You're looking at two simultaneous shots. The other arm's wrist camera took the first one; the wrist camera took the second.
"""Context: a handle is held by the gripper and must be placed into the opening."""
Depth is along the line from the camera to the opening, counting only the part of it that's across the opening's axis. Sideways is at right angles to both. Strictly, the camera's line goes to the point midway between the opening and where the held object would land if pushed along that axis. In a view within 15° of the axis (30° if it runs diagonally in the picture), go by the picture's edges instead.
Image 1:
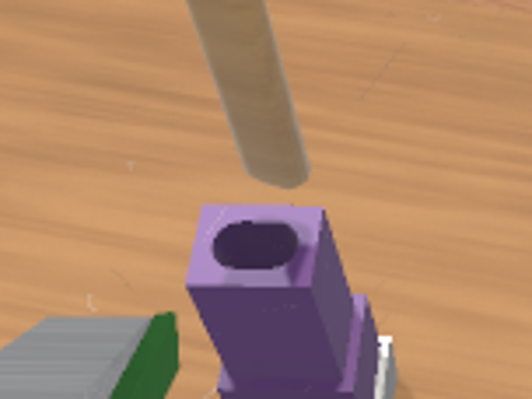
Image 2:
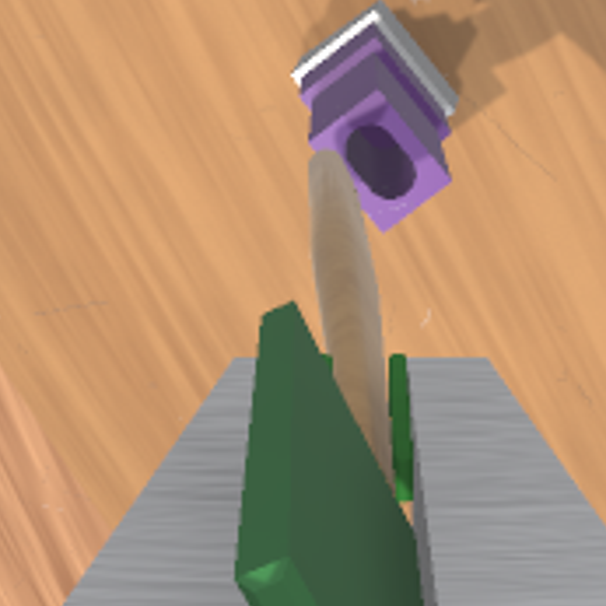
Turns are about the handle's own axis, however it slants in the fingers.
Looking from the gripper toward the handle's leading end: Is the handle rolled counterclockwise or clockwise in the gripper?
counterclockwise
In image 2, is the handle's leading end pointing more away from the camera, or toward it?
away
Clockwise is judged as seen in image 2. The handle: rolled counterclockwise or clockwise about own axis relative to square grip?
counterclockwise
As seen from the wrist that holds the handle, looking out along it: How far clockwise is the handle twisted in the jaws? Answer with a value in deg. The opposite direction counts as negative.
-25
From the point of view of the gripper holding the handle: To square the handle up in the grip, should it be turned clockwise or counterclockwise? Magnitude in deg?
clockwise, 25 degrees
